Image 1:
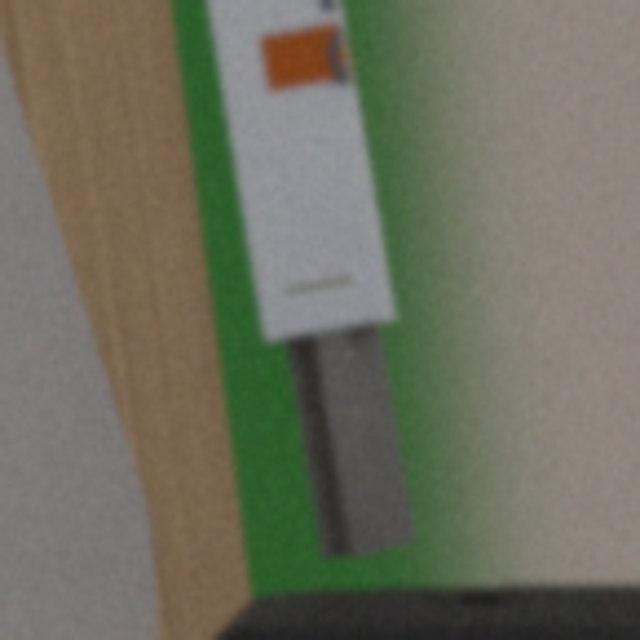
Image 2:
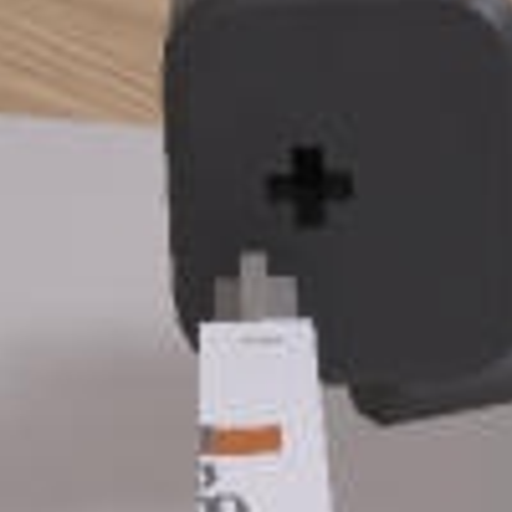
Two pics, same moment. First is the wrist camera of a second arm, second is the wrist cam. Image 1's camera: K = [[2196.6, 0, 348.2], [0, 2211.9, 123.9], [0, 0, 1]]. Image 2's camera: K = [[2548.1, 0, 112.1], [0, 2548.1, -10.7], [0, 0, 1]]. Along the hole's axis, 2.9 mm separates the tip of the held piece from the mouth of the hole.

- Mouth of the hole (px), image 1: (479, 599)
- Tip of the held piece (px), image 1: (369, 550)
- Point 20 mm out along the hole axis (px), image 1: (470, 291)
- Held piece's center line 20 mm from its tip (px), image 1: (319, 258)
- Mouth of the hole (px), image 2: (309, 187)
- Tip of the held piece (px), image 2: (254, 288)
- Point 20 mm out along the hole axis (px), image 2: (316, 254)
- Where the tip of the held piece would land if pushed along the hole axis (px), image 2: (254, 278)
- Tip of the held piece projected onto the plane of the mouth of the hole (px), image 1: (370, 594)
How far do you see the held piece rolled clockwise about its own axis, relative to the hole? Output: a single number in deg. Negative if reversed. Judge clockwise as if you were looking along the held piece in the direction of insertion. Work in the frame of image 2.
0
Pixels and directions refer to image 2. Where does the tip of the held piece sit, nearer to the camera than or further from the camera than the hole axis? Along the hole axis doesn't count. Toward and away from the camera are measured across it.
Further
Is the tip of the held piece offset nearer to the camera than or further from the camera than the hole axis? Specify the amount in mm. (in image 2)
Further, 7 mm
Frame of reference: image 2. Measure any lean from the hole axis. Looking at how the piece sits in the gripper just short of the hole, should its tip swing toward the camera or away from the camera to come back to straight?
Its tip should swing 9° away from the camera.
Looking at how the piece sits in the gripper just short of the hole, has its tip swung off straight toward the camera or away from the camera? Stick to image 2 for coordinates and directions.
Its tip has swung 9° toward the camera.
